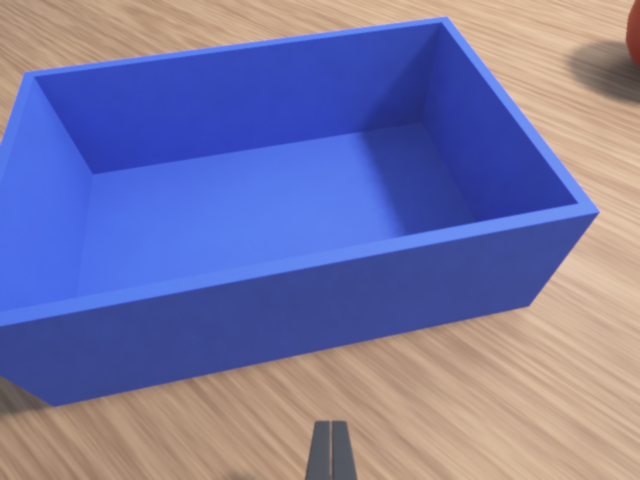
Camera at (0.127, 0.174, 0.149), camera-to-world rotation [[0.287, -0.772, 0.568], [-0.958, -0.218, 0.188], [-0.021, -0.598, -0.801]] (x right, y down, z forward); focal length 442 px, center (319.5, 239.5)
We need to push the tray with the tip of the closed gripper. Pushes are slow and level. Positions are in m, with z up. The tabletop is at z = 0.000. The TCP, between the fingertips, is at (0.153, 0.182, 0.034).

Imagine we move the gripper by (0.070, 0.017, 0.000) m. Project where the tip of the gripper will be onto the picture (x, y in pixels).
(339, 206)

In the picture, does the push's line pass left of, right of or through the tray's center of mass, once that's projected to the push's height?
Right of it

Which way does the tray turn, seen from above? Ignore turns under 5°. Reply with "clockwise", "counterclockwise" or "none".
counterclockwise
